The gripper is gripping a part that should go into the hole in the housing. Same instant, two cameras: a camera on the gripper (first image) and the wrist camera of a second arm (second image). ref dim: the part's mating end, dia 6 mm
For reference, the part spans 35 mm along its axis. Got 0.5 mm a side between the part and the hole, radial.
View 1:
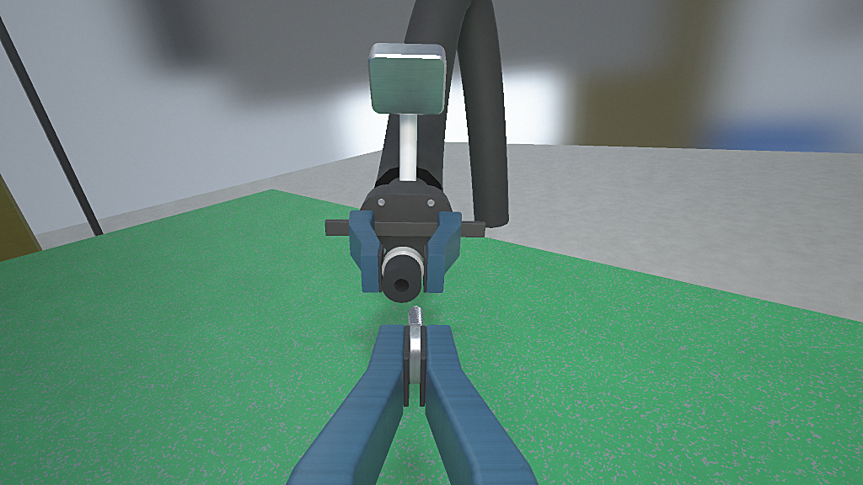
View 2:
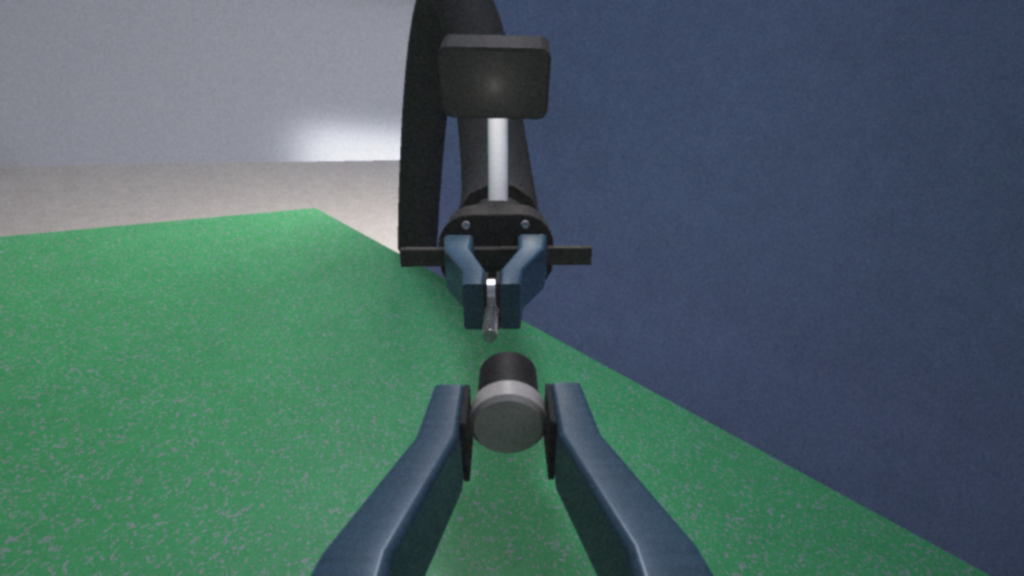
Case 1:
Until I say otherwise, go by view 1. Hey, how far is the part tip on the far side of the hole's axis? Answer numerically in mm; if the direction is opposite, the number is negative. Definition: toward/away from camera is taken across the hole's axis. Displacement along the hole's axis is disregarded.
-0.5
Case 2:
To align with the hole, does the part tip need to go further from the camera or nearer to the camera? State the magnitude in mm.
further, 0.5 mm
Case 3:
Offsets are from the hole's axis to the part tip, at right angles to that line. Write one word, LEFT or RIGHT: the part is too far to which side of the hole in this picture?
RIGHT
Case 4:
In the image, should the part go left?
Yes
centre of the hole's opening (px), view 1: (401, 285)
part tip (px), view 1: (415, 311)
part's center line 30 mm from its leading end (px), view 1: (414, 358)
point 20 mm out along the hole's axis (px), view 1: (399, 307)
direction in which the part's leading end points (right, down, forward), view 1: [-0.03, -0.35, 0.93]
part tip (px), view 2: (489, 336)
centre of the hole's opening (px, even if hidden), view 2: (508, 375)
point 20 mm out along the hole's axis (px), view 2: (507, 342)
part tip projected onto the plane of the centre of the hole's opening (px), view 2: (487, 375)
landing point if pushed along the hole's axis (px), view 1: (415, 285)
